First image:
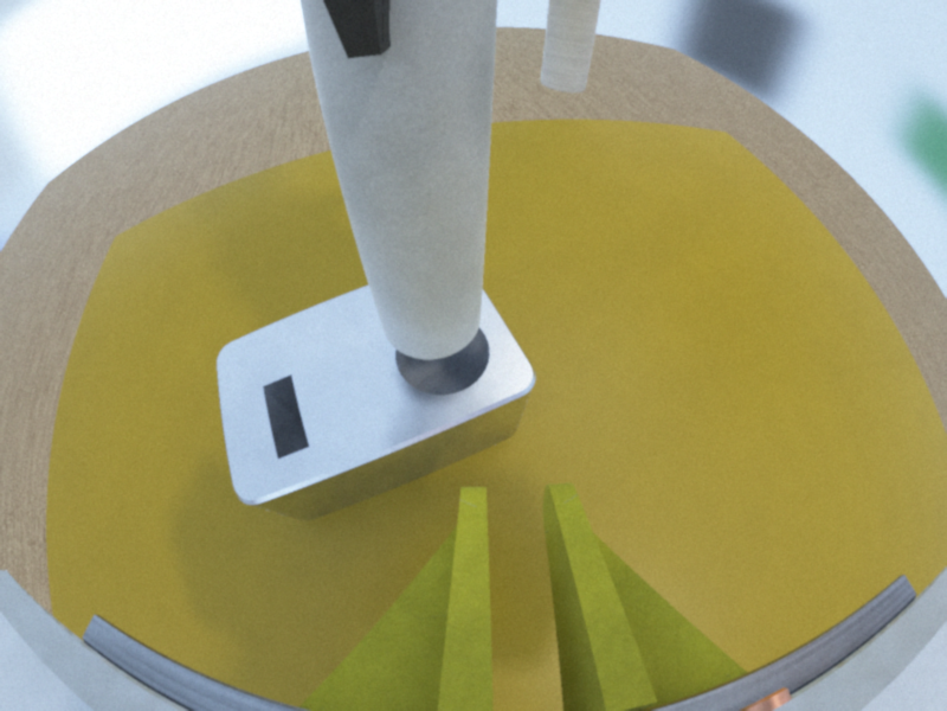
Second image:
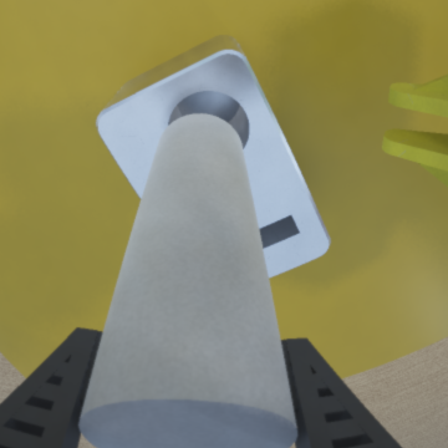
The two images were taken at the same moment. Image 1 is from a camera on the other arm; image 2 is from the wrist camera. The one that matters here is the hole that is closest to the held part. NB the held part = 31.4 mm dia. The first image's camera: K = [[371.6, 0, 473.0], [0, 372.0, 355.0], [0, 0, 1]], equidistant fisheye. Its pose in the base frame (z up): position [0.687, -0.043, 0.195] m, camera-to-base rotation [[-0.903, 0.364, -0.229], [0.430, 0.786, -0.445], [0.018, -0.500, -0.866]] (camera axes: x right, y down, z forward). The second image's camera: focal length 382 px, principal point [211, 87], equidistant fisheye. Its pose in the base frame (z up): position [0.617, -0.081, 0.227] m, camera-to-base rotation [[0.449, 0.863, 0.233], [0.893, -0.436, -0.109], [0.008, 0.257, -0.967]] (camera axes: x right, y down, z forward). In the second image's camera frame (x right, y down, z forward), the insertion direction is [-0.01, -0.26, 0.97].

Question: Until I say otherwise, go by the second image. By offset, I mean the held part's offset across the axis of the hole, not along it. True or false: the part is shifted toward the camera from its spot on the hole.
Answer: False
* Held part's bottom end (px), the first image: [431, 316]
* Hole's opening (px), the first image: [442, 351]
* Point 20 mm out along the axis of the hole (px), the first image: [438, 317]
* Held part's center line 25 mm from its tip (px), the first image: [424, 260]
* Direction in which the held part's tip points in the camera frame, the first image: [-0.02, 0.50, 0.87]
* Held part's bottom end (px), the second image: [199, 154]
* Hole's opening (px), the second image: [208, 130]
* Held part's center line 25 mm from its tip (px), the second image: [198, 188]
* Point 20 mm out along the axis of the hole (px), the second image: [208, 151]
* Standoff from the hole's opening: 16 mm
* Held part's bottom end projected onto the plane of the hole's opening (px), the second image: [200, 137]
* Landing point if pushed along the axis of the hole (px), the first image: [434, 343]
